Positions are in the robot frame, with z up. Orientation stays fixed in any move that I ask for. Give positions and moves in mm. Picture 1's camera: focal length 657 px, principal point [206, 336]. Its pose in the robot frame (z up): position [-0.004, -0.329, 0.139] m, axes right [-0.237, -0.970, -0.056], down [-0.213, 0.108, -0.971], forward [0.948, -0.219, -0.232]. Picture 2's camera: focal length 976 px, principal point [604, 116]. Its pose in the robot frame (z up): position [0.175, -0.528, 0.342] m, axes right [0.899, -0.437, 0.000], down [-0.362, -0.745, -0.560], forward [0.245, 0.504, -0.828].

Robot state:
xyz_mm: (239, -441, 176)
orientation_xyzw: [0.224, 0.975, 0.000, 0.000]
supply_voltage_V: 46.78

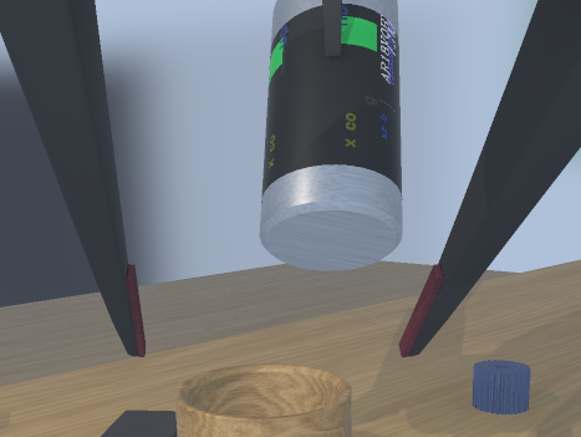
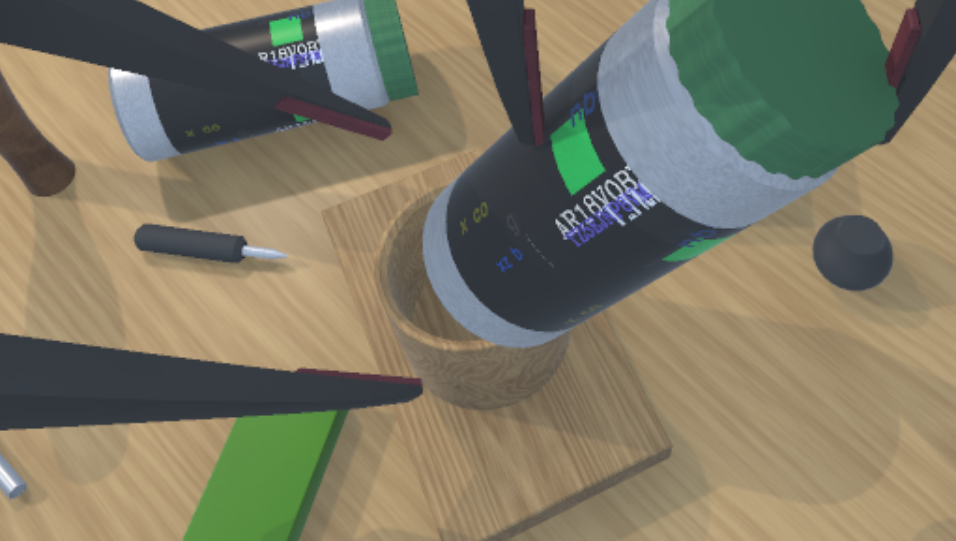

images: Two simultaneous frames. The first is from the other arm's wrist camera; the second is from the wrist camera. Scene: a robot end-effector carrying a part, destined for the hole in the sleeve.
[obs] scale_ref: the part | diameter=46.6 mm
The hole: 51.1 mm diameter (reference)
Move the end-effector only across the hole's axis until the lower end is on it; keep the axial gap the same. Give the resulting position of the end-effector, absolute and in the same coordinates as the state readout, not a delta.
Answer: (235, -414, 176)
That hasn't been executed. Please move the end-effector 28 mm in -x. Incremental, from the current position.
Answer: (-28, 0, 0)
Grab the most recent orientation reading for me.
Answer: [0.224, 0.975, 0.000, 0.000]
